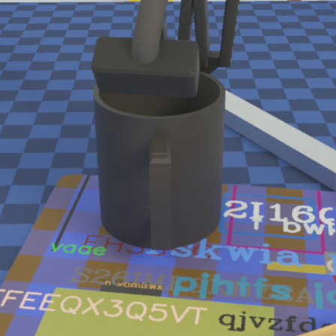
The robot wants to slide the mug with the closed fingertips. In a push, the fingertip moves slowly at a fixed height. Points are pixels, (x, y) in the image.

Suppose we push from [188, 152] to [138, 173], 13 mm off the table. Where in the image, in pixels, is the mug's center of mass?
[160, 168]

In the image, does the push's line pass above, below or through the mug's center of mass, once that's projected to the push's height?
Above it

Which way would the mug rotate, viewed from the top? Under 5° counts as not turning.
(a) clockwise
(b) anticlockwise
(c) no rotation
b
